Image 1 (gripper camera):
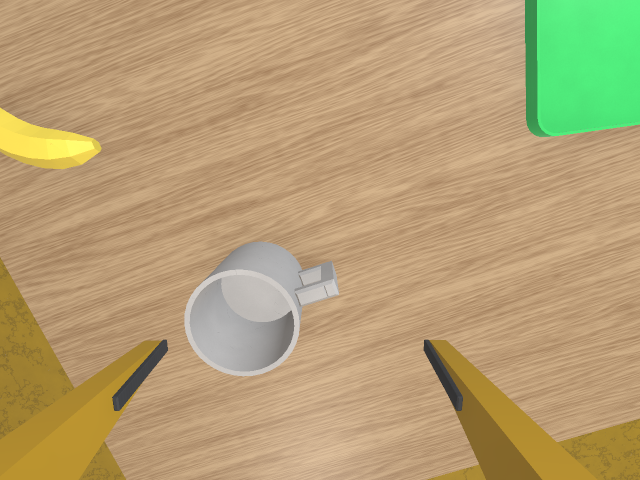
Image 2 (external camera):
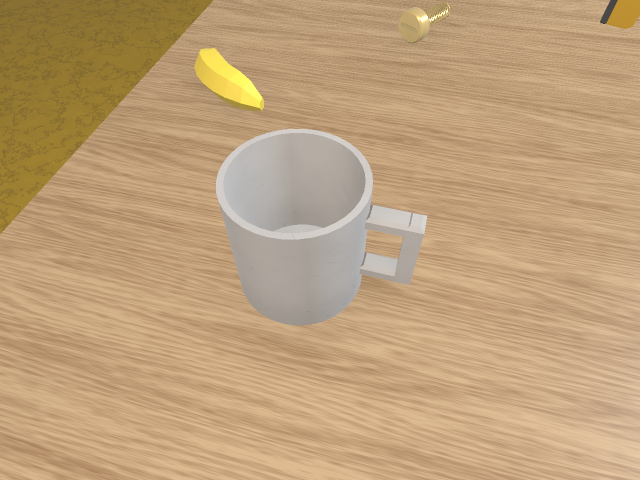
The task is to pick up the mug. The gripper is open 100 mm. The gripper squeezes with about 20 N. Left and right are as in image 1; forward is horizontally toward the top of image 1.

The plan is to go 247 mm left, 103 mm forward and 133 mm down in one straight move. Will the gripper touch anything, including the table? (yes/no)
no
